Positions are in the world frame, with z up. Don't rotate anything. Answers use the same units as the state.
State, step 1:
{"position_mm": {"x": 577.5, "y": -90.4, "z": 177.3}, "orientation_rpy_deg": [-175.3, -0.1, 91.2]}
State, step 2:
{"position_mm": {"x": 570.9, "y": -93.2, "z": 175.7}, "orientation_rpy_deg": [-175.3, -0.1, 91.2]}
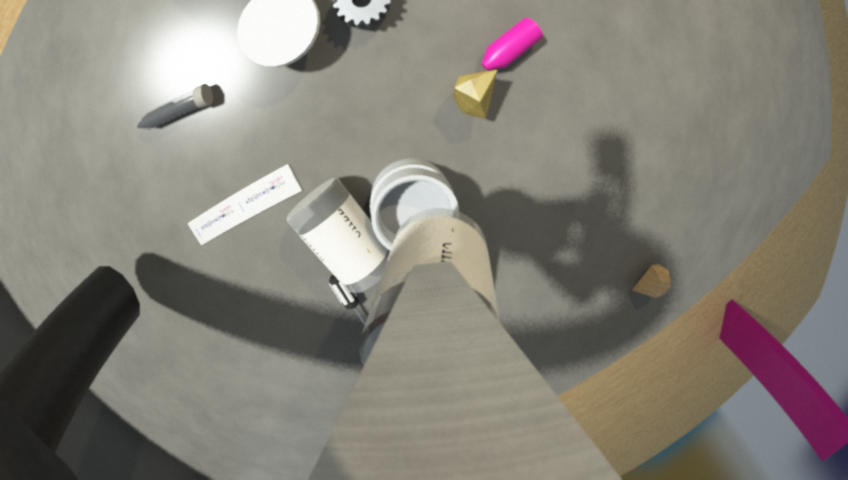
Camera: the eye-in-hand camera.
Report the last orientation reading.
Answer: [-175.3, -0.1, 91.2]
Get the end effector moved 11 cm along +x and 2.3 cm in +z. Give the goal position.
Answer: {"x": 680.9, "y": -93.2, "z": 198.7}
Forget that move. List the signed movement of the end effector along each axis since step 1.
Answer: {"x": -6.6, "y": -2.8, "z": -1.6}
